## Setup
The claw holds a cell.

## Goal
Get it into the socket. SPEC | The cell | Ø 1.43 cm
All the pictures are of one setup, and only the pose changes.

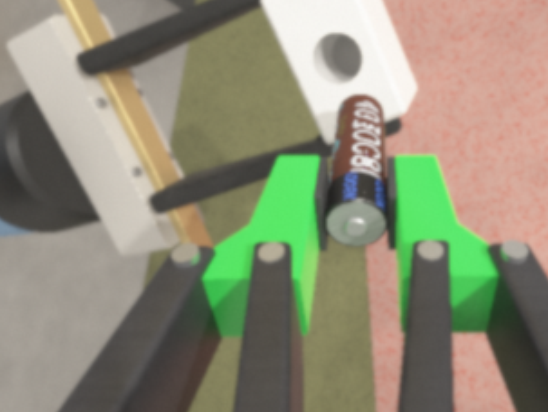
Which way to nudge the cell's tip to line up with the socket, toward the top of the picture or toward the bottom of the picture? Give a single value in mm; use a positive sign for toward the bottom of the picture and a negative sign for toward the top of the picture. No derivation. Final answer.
-16
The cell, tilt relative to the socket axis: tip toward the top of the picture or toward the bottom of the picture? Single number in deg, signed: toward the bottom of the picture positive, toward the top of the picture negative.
-19
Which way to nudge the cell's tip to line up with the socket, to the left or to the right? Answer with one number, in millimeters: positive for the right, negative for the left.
-9
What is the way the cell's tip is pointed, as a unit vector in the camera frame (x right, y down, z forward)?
[-0.02, -0.59, 0.81]

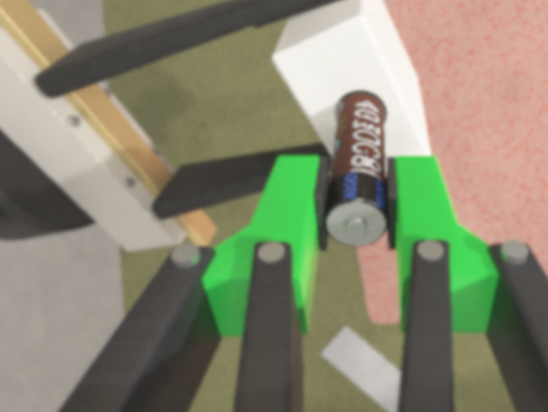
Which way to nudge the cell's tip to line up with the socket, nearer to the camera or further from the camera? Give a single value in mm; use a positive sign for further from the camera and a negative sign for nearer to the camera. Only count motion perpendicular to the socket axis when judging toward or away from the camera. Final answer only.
0
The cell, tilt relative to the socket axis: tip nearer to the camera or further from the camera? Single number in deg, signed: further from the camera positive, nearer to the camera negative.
0
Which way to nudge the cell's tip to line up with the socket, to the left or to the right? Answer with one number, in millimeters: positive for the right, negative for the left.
0
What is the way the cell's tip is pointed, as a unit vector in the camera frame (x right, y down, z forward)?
[-0.02, -0.59, 0.81]

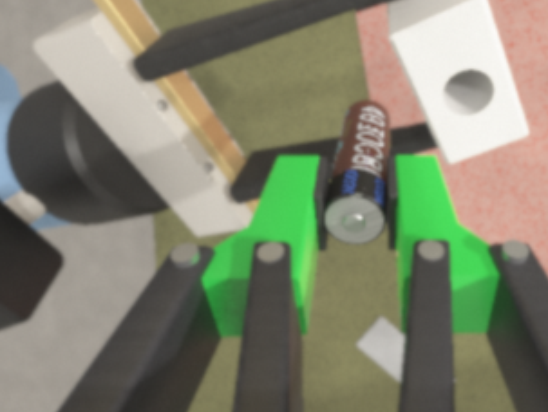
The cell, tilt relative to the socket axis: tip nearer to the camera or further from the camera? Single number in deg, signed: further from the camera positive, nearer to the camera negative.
4
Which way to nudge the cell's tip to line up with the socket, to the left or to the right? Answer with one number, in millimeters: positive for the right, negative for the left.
32
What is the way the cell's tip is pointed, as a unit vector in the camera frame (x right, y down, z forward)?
[0.02, -0.53, 0.85]
